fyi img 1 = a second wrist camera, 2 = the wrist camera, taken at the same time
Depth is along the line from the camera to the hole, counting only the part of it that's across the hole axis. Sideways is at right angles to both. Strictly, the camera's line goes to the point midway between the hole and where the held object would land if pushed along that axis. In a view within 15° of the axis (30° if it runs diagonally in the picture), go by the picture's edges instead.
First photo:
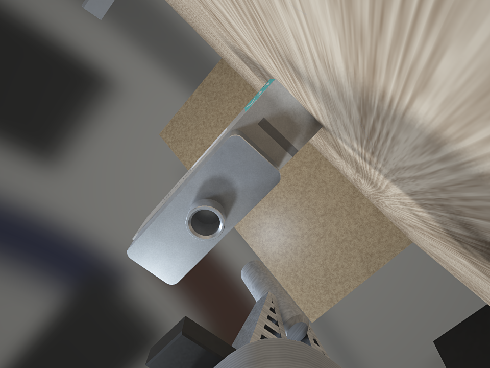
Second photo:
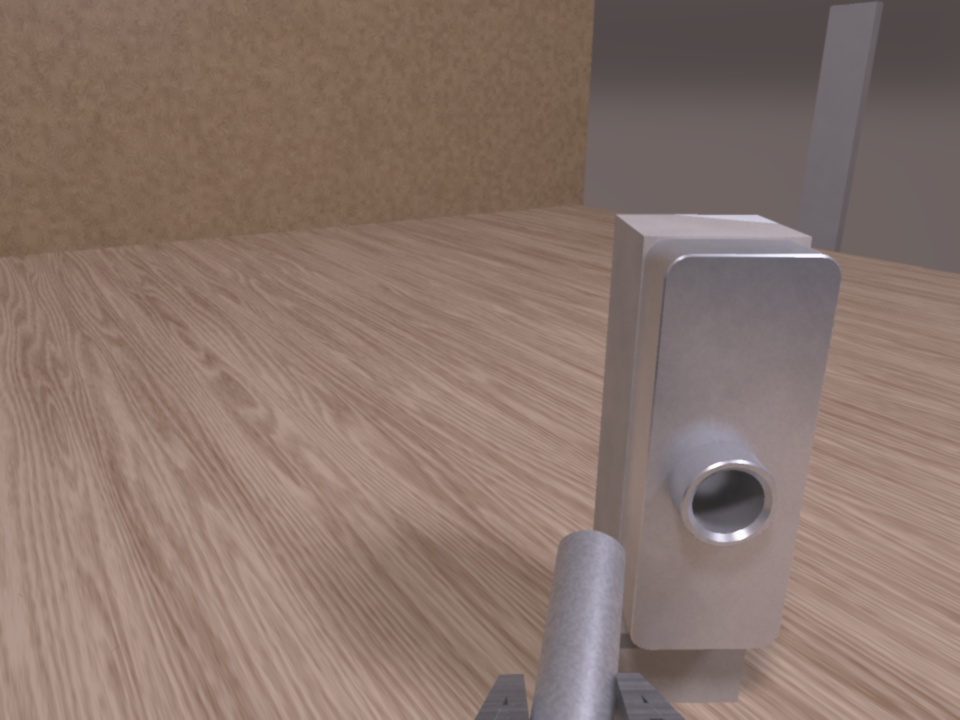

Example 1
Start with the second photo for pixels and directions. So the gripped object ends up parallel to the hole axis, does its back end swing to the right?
yes
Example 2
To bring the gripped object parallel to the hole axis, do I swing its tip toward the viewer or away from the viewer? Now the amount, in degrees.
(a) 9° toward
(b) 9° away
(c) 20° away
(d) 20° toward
b
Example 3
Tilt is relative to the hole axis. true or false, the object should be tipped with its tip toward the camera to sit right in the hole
false
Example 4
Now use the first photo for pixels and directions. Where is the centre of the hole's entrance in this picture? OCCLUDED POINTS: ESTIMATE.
(205, 223)
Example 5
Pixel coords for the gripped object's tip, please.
(251, 269)
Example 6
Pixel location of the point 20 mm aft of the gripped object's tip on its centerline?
(266, 290)
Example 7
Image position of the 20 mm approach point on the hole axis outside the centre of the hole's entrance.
(200, 241)
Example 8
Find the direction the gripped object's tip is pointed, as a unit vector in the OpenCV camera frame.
[-0.38, -0.27, 0.88]
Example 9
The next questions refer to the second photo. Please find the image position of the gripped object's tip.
(592, 546)
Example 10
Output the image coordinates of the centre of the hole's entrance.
(730, 505)
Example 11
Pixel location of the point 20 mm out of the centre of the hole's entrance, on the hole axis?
(762, 554)
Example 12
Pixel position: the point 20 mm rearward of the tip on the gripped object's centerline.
(583, 624)
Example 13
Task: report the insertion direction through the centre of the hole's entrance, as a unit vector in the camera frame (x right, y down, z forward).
[-0.03, -0.34, 0.94]
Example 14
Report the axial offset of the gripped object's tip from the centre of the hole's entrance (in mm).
14.0
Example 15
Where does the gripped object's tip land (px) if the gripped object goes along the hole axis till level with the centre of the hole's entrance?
(582, 512)
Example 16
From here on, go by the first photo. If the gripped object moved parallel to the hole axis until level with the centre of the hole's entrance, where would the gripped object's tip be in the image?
(250, 255)
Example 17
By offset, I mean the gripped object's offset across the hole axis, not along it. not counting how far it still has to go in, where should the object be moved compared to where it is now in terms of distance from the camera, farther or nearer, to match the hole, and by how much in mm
nearer, 20.2 mm
